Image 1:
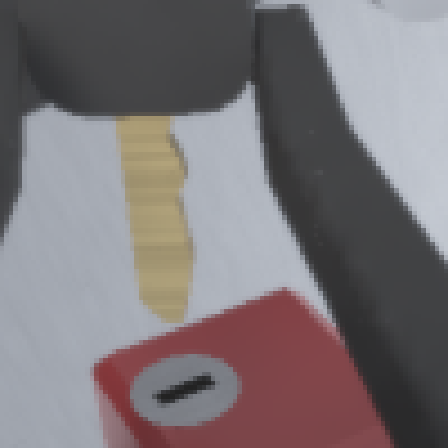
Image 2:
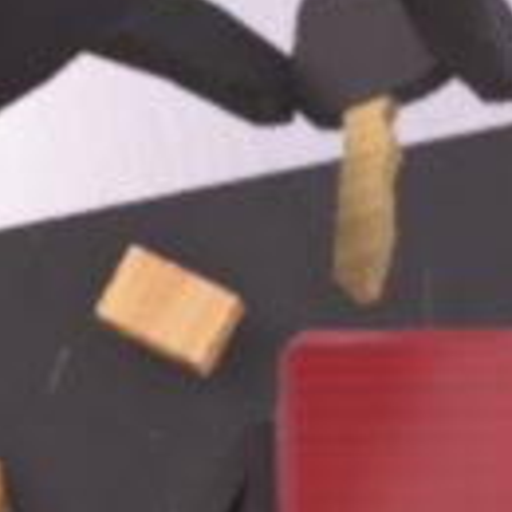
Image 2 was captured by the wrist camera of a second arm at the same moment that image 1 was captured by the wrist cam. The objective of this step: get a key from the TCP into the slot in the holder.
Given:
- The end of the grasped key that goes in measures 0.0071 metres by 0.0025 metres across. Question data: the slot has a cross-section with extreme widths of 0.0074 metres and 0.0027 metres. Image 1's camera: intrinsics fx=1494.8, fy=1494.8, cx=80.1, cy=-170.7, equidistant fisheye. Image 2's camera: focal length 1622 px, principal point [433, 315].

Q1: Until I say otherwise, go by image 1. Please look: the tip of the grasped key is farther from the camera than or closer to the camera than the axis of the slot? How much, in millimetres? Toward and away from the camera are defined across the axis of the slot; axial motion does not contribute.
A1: 0 mm

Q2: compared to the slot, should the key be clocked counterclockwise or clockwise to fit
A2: counterclockwise

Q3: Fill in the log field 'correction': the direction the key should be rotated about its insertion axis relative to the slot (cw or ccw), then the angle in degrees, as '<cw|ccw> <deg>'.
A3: ccw 34

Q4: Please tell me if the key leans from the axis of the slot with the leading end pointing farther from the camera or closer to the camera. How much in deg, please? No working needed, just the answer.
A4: closer, 8 degrees

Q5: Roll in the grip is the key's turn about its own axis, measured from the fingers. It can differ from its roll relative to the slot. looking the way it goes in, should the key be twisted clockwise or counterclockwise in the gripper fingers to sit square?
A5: counterclockwise
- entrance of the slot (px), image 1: [184, 389]
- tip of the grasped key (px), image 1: [175, 316]
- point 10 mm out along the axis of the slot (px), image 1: [176, 326]
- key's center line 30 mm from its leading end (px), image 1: [144, 80]
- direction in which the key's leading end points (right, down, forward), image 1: [0.13, 0.97, 0.21]
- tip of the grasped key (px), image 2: [363, 296]
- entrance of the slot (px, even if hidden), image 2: [363, 393]
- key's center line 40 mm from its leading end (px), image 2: [380, 19]
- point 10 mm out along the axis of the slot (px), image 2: [363, 309]
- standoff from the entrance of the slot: 12 mm
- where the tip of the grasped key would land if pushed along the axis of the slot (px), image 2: [364, 393]
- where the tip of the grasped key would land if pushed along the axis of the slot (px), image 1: [185, 389]
